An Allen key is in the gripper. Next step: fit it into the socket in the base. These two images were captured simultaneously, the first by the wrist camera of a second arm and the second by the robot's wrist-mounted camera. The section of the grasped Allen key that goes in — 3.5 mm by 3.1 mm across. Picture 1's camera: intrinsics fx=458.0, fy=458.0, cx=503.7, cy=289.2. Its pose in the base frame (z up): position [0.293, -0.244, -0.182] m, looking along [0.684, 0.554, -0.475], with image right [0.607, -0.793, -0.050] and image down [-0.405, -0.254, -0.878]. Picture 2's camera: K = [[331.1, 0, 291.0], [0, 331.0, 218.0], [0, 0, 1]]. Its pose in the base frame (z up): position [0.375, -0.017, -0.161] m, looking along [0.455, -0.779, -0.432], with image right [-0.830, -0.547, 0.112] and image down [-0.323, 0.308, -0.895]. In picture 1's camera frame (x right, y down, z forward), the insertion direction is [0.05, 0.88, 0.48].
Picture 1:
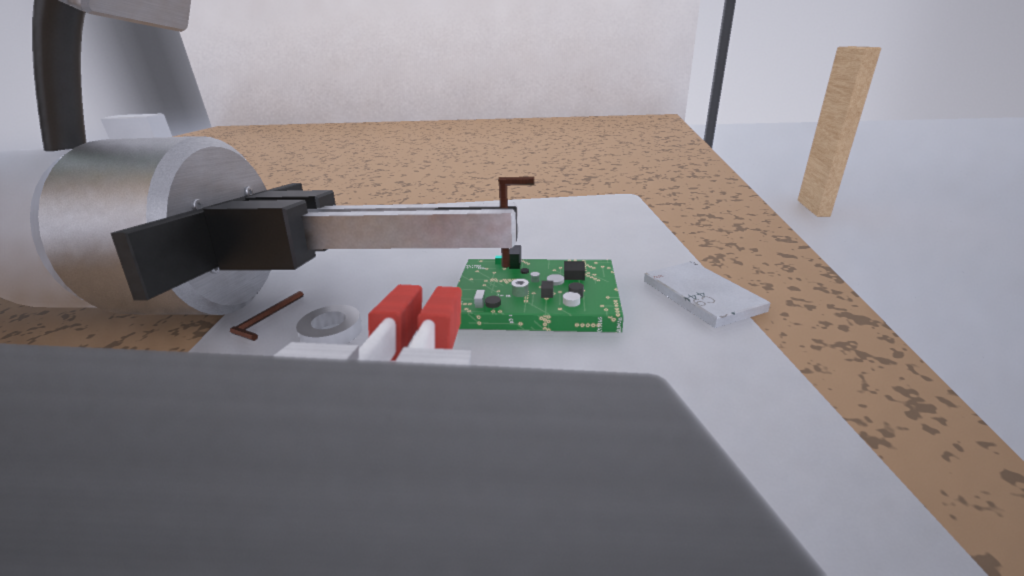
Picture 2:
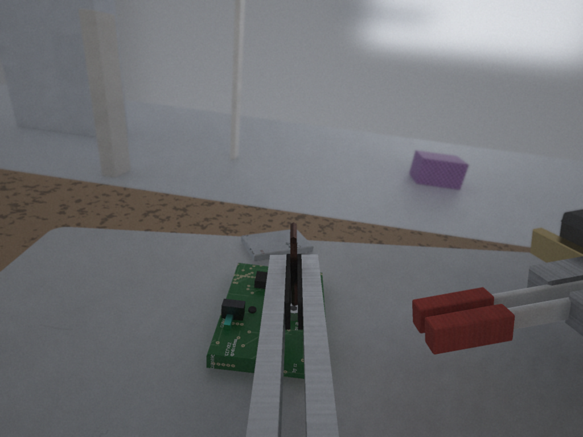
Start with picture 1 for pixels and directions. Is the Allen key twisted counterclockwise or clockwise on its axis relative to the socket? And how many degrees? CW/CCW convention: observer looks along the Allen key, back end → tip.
Hard to tell from this view: probably between 15 deg clockwise and 20 deg counterclockwise. A closer look or another angle would help.
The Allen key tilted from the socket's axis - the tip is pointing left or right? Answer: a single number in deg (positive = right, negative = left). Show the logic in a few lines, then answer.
Tip at [505, 266]
30 mm back along its center line: [503, 197]
If it were straight, that would be at [502, 200]
The difference has a component of 1.3 px right
At about 2.44 px/mm, that's 1.3 / 2.44 = 0.5 mm
Its back end leans asin(0.5 / 30) = 1° that way, so its tip points left
=> -1
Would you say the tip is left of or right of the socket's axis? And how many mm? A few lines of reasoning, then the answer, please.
Tip at [505, 266], socket at [519, 282]
Gap along the axis ≈ 7.7 mm
Pushed straight in, it lands at [506, 282]
Its miss has a component of 13.3 px left
Scale that way ≈ 2.25 px/mm
Offset = 13.3 / 2.25 = 5.9 mm
=> Left, 5.9 mm
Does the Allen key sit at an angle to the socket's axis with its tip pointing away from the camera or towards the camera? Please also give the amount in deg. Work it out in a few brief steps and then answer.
If it were straight, the Allen key would be seen about 64° from end-on
It's seen about 72° from end-on
Its back end leans 72 - 64 = 8° away from the camera, so its tip points towards the camera
=> Towards, 8 deg
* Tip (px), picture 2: [294, 304]
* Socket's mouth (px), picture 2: [293, 308]
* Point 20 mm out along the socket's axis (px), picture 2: [298, 276]
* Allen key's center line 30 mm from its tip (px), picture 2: [293, 251]
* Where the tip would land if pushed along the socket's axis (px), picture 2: [293, 316]
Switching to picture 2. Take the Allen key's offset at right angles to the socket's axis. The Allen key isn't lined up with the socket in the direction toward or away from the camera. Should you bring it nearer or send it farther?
Farther
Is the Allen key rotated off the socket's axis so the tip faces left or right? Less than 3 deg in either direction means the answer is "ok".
Right
